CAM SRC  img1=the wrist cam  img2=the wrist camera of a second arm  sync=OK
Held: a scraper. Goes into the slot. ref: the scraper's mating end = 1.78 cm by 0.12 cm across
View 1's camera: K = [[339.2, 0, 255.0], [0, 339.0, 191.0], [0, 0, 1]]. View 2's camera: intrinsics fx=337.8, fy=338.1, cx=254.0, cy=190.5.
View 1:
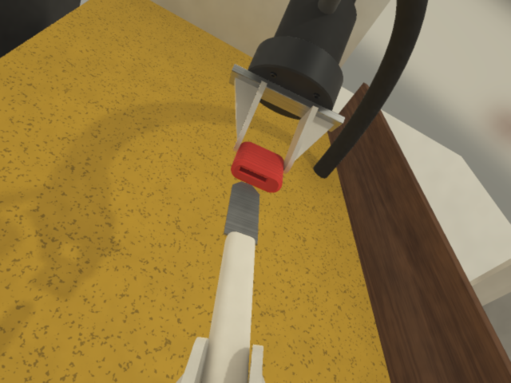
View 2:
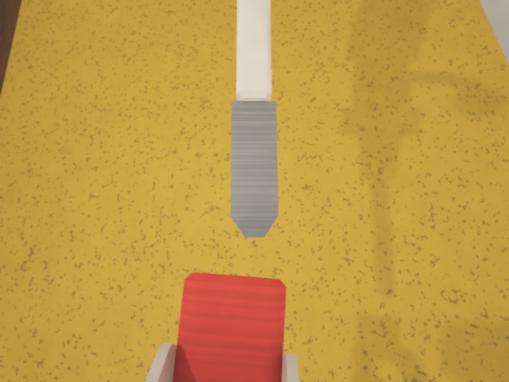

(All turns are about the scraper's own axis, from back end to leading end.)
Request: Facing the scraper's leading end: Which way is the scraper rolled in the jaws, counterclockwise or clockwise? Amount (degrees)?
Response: 18° counterclockwise
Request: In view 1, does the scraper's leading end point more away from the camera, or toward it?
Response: Away
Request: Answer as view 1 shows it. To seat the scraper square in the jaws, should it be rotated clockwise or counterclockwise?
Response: Counterclockwise
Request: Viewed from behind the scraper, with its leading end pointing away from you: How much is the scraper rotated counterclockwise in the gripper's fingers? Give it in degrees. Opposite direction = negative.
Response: -18
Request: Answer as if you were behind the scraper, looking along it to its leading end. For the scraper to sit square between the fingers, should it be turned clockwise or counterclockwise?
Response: Counterclockwise
